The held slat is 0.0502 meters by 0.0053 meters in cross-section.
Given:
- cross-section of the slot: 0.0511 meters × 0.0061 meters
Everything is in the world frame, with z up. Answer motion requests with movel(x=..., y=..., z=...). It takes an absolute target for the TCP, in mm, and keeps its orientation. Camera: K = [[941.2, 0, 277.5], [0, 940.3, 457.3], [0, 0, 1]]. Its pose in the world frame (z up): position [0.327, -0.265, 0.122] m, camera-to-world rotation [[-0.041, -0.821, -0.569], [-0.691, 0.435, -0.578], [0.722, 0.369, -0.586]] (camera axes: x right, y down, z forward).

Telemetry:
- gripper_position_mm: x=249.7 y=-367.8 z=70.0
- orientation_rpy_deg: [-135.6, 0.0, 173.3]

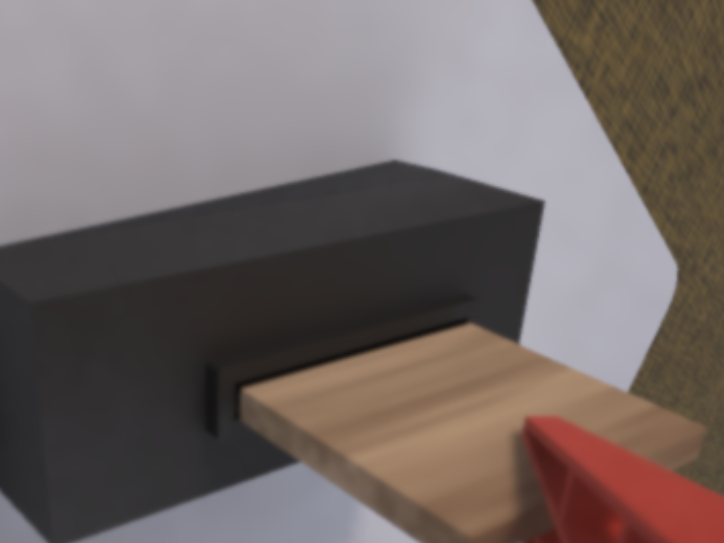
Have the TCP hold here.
movel(x=249.7, y=-367.8, z=70.0)
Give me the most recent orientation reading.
[-135.6, 0.0, 173.3]
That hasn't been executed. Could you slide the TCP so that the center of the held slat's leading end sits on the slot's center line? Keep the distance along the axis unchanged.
movel(x=249.7, y=-368.0, z=70.0)
